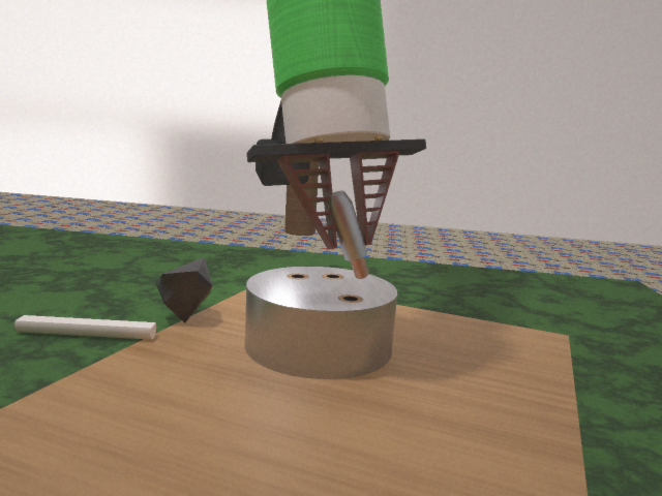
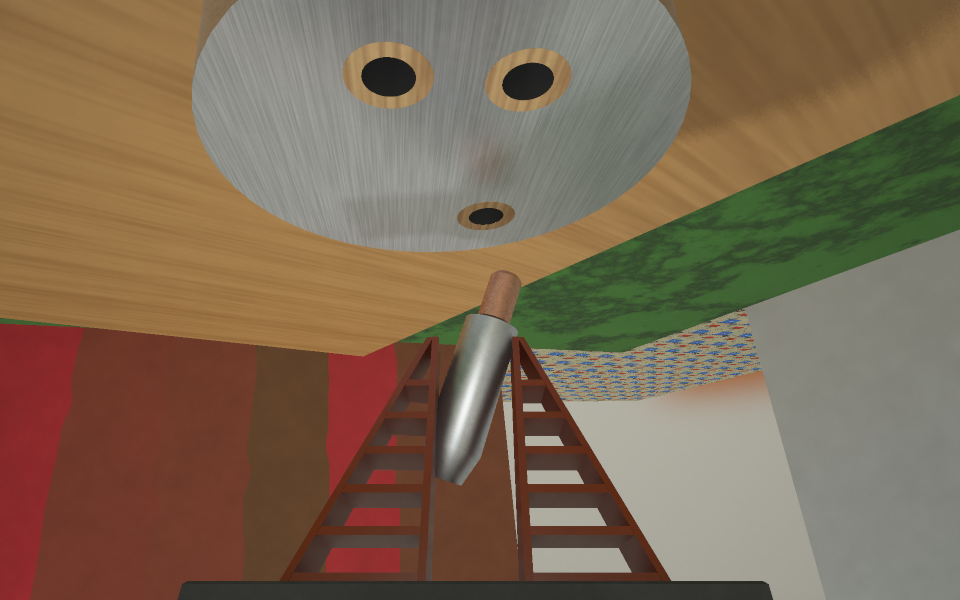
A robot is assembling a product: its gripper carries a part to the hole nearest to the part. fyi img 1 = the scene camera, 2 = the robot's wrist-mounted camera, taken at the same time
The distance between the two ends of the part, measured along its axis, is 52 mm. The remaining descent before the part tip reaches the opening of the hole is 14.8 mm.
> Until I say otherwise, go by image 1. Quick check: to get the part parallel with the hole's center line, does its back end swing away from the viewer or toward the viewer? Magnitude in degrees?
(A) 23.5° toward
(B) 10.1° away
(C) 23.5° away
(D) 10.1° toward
B
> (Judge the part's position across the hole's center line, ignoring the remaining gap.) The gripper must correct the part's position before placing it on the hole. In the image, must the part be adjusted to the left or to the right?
To the left
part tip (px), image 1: (362, 276)
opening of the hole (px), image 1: (350, 298)
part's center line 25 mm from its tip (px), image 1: (350, 237)
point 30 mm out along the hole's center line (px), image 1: (354, 249)
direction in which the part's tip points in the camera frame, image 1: [0.29, 0.89, 0.34]
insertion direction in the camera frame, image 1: [-0.06, 0.97, 0.22]
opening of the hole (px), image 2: (486, 216)
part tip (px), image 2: (507, 275)
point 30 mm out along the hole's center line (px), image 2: (497, 327)
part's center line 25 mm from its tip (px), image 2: (478, 366)
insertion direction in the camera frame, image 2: [-0.08, -0.93, 0.35]
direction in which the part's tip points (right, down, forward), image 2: [0.30, -0.90, 0.32]
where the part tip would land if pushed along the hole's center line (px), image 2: (501, 224)
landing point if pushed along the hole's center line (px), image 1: (360, 301)
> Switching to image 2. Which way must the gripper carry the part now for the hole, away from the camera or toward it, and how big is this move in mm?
Toward the camera, 5 mm.
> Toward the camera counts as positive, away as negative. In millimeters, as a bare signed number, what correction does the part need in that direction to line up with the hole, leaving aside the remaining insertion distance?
5
